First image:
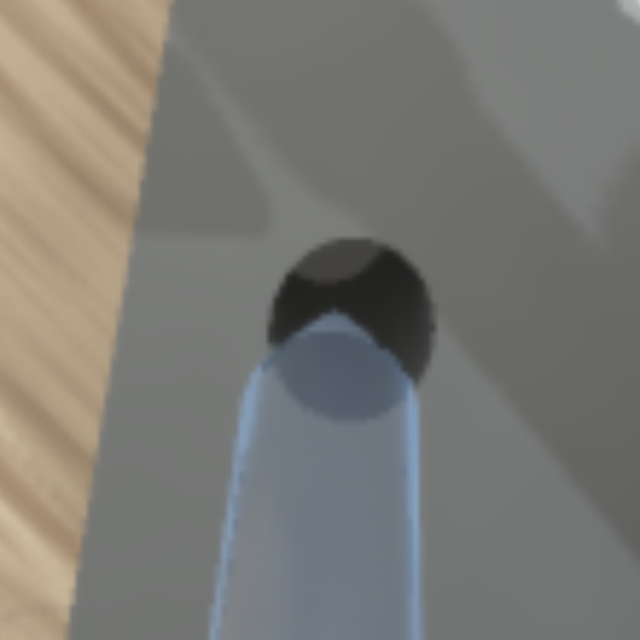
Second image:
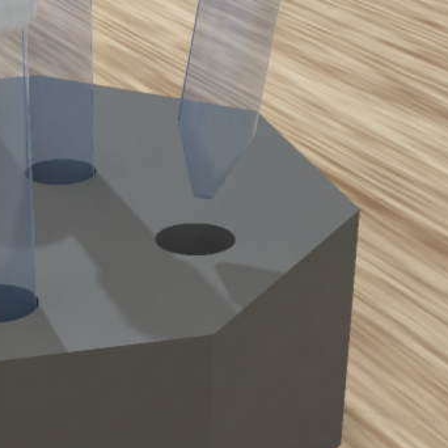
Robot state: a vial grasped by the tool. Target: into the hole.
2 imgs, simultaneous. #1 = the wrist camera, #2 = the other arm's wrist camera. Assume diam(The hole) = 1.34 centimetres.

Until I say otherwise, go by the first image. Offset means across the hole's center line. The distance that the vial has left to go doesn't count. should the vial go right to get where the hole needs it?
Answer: yes
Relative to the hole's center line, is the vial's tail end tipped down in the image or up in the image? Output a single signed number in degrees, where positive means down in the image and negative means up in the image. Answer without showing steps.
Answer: 15
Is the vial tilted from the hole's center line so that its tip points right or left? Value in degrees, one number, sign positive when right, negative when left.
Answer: 4
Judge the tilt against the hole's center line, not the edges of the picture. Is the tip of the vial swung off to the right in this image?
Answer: Yes.
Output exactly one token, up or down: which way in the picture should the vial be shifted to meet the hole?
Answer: down
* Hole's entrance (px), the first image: [352, 328]
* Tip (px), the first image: [334, 333]
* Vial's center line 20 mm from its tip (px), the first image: [324, 496]
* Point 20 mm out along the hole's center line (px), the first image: [367, 403]
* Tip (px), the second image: [202, 196]
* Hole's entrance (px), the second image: [195, 238]
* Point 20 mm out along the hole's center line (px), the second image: [197, 124]
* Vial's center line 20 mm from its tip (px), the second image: [225, 73]
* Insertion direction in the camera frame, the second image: [0.05, 0.88, 0.47]
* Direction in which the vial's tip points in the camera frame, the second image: [-0.14, 0.95, 0.29]
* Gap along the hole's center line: 8.5 mm
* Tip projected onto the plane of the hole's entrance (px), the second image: [201, 244]
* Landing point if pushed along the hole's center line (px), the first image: [329, 305]
